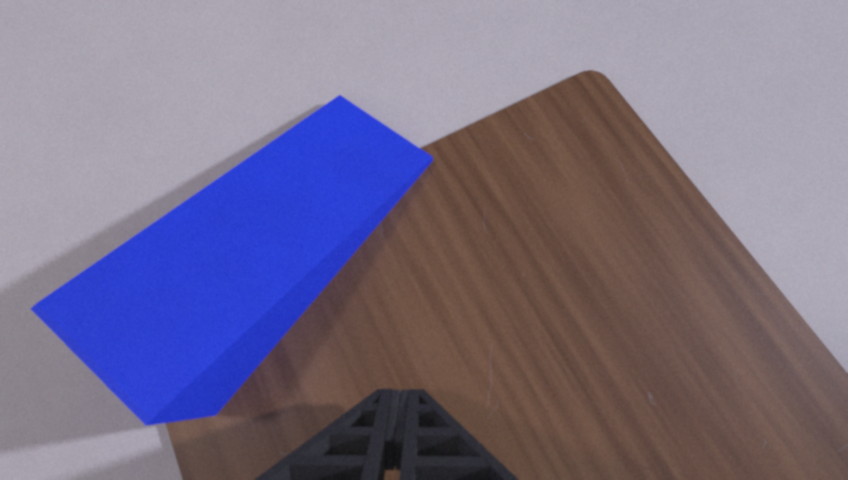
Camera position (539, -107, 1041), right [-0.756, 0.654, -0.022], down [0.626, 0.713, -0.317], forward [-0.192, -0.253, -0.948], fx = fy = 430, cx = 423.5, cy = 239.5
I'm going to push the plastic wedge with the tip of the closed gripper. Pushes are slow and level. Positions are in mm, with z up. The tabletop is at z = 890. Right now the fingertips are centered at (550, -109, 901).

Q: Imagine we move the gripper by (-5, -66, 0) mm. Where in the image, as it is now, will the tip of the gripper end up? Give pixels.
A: (289, 237)

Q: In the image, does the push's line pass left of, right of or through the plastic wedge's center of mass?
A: Right of it

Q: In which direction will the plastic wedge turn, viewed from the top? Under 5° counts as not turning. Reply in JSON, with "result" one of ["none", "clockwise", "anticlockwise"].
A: {"result": "anticlockwise"}

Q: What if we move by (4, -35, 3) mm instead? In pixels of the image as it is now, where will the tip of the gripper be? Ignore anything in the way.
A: (320, 322)

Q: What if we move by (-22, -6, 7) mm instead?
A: (442, 338)
